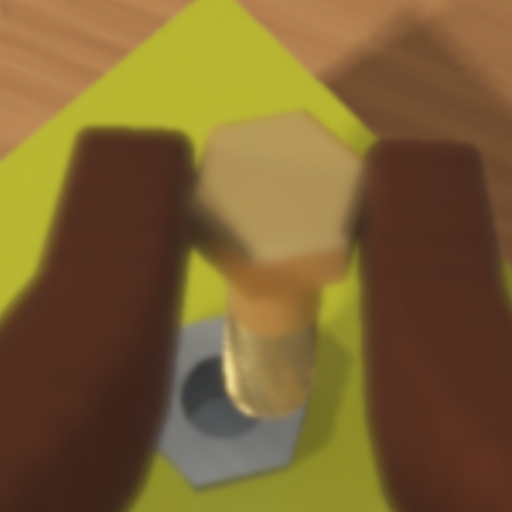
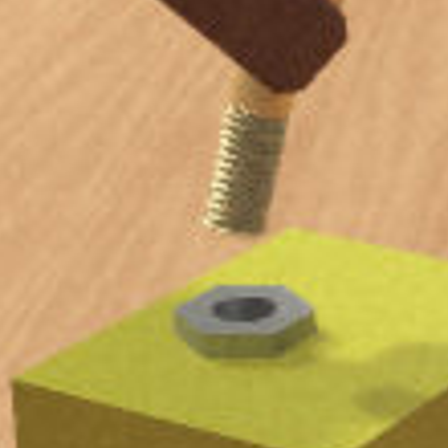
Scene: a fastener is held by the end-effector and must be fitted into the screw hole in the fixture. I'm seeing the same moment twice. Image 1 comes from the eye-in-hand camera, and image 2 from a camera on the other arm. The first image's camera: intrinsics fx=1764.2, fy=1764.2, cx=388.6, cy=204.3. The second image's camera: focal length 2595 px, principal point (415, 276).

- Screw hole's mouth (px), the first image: (224, 396)
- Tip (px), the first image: (269, 380)
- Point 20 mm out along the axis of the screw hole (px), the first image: (224, 321)
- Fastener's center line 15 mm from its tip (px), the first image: (275, 264)
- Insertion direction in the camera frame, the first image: [-0.09, 0.33, 0.94]
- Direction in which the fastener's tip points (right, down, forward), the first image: [-0.08, 0.54, 0.84]
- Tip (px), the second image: (234, 227)
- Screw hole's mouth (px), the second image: (244, 309)
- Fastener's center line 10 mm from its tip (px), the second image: (255, 122)
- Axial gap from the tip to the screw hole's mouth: 9.3 mm
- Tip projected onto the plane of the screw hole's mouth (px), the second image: (238, 322)
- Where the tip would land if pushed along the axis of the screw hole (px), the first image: (266, 411)

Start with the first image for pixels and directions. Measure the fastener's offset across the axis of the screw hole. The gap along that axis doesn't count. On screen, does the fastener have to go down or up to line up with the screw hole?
Up

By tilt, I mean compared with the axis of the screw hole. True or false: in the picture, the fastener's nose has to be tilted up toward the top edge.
True

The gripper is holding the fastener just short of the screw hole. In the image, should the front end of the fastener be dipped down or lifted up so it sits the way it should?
up
